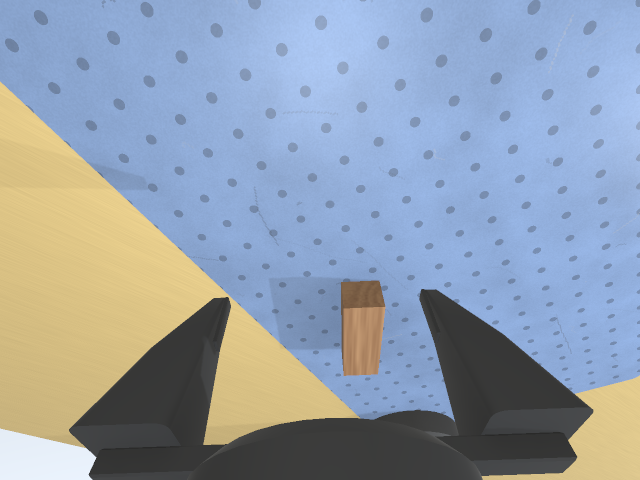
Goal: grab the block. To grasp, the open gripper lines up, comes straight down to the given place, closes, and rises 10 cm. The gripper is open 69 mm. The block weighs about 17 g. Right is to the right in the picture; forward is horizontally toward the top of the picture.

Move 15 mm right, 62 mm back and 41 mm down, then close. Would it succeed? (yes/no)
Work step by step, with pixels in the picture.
Open fingertips: (287, 322) and (407, 317)
Their height above the table: 13 mm
Way in: clear.
The fingers overlap it by 7 mm from their tips.
Width at the pads: 21 mm
Once gripped, the pads press on it about 5° from head-on.
Weight: about 17 g
Center of mass: (360, 330), 14 mm horizontally from the middle of where it's gripped
The pads can hold that.
Answer: yes
